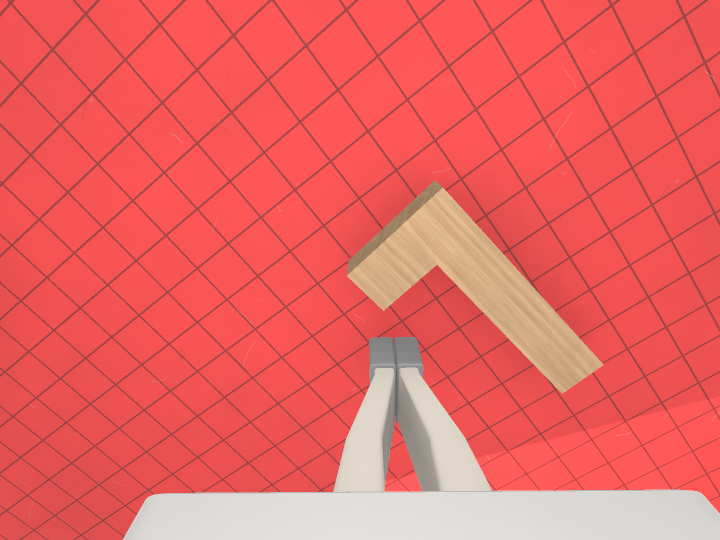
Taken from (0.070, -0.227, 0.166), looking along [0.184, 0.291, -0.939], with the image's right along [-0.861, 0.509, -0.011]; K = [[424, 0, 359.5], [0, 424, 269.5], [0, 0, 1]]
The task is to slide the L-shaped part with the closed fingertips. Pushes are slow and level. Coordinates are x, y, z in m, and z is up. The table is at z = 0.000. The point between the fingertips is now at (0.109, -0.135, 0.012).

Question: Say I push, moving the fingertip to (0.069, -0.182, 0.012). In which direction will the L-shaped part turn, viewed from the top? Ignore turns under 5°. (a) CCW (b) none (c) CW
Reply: c

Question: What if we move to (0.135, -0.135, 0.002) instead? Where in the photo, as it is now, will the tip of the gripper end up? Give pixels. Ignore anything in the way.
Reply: (341, 377)

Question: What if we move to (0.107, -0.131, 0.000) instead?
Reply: (400, 356)
